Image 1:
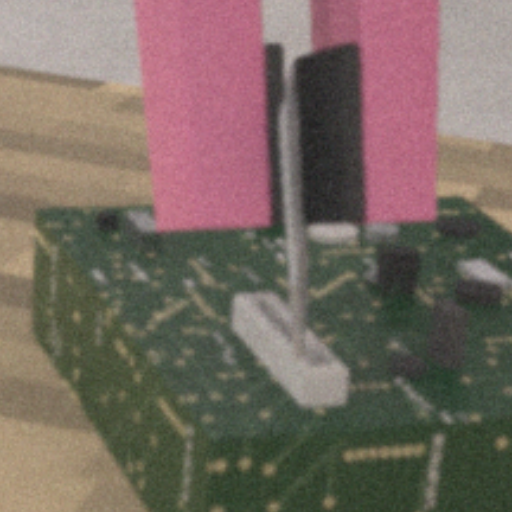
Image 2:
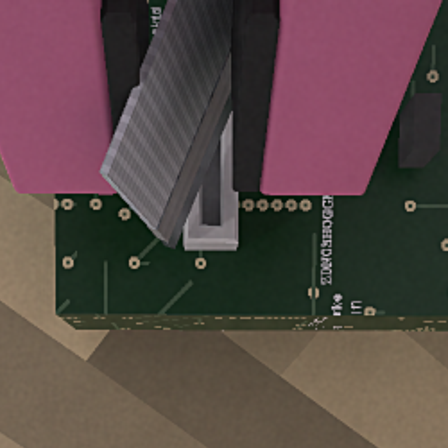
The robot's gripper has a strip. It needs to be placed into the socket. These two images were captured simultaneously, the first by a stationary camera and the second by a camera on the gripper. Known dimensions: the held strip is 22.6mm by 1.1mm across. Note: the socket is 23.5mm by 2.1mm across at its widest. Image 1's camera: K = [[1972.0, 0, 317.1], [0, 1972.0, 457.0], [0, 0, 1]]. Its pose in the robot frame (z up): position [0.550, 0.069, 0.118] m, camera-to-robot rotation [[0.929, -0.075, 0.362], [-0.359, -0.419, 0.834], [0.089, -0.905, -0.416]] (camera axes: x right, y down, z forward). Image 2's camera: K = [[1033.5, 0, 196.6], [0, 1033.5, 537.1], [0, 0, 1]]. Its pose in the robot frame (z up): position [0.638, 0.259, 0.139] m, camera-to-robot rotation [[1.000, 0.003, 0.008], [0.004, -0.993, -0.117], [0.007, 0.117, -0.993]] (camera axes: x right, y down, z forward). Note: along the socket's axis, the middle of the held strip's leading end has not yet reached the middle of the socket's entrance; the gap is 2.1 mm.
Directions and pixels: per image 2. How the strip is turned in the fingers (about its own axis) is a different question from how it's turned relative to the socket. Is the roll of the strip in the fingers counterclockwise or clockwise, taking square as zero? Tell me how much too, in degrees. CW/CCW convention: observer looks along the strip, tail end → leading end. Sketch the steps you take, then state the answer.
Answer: Across its leading end, its midline runs from (169, 247) to (256, 36)
Square in the fingers, that would run from (211, 255) to (212, 29)
So it's rolled about 23° clockwise
=> clockwise, 23 degrees
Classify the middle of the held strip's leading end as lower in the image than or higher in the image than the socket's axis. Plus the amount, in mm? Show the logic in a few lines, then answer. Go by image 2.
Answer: Leading end at (212, 143), socket at (211, 109)
Gap along the axis ≈ 2.1 mm
Pushed straight in, it lands at (211, 149)
Its miss has a component of 39.9 px down in the image
Scale that way ≈ 9.91 px/mm
Offset = 39.9 / 9.91 = 4.0 mm
=> lower, 4.0 mm
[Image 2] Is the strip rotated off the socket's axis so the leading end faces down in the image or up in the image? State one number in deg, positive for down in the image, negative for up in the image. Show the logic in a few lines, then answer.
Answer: Leading end at (212, 143)
30 mm back along its center line: (162, 30)
If it were straight, that would be at (221, 38)
The difference has a component of 8.7 px up in the image
At about 14.13 px/mm, that's 8.7 / 14.13 = 0.6 mm
Its tail end leans asin(0.6 / 30) = 1° that way, so its leading end points down in the image
=> 1
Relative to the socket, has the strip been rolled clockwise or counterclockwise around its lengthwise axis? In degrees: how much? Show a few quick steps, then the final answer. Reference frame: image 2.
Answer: Across its leading end, its midline runs from (169, 247) to (256, 36)
Matched to the socket, that would run from (211, 255) to (213, 29)
So it's rolled about 23° clockwise
=> clockwise, 23 degrees
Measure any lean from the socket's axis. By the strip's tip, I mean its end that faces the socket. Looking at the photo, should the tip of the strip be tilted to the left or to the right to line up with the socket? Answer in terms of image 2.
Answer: To the left.
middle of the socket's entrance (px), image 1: (289, 328)
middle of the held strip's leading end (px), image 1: (301, 324)
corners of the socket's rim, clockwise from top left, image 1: (251, 297), (266, 296), (329, 362), (314, 363)
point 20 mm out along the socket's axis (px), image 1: (302, 180)
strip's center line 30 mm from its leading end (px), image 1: (287, 96)
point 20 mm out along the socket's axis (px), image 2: (216, 40)
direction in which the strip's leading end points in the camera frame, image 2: [0.14, -0.10, 0.99]
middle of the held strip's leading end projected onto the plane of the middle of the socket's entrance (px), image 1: (300, 340)
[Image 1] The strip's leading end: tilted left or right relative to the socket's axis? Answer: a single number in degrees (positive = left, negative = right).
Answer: -8
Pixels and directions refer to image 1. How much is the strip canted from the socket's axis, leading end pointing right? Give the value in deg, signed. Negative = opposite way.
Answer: 8
